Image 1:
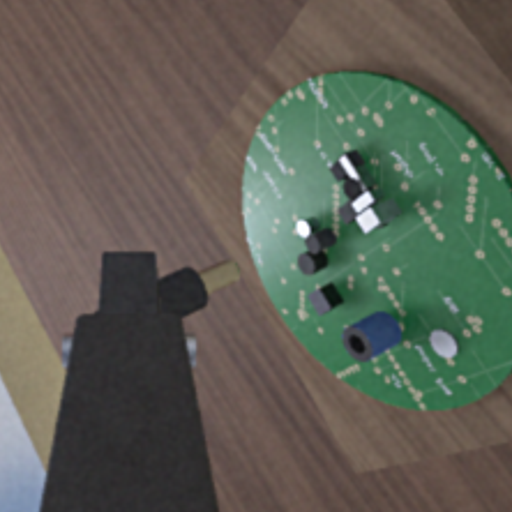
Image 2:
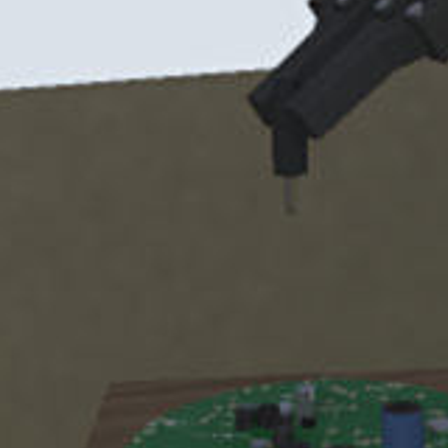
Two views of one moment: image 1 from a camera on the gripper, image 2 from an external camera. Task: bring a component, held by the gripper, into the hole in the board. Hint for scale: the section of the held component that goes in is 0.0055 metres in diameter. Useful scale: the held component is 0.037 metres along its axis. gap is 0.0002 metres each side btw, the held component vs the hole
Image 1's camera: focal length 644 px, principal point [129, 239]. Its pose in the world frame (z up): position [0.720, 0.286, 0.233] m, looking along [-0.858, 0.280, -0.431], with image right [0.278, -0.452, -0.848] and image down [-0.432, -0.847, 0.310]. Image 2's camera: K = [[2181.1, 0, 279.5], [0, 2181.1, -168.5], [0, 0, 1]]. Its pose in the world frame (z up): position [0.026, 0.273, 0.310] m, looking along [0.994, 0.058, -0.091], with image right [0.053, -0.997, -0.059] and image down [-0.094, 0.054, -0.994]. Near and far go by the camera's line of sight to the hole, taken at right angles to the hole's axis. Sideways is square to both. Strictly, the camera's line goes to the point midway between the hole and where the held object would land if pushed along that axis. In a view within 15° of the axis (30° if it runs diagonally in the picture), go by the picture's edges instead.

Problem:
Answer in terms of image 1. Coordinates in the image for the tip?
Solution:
[234, 269]
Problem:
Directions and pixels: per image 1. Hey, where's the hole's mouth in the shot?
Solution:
[356, 344]
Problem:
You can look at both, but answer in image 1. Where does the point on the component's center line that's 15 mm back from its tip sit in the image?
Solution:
[179, 294]
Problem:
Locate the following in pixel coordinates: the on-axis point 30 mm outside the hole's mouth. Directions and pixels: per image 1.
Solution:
[276, 388]
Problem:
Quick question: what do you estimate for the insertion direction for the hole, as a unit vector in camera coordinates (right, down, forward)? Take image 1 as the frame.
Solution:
[0.85, -0.31, 0.43]
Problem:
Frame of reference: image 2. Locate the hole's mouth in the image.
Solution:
[401, 407]
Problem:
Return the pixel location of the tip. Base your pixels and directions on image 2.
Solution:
[292, 211]
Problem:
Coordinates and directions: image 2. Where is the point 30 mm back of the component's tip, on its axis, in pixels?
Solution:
[287, 103]
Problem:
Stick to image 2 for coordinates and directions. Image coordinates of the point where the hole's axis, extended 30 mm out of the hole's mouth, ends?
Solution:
[395, 293]
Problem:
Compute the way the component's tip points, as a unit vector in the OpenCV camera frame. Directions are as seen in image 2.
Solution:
[0.04, 0.99, 0.12]
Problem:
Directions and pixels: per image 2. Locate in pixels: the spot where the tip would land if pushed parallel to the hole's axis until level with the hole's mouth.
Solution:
[302, 370]
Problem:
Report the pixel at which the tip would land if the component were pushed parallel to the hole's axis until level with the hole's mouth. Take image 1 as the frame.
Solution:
[370, 211]
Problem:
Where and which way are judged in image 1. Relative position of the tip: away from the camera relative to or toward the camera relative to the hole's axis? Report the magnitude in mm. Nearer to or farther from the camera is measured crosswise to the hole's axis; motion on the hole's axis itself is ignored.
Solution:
toward, 29.4 mm
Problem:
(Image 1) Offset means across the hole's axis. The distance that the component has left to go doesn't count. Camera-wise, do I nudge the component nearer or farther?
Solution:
farther
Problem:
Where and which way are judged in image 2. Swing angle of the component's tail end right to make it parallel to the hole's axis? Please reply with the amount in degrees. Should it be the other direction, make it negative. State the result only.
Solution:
-1
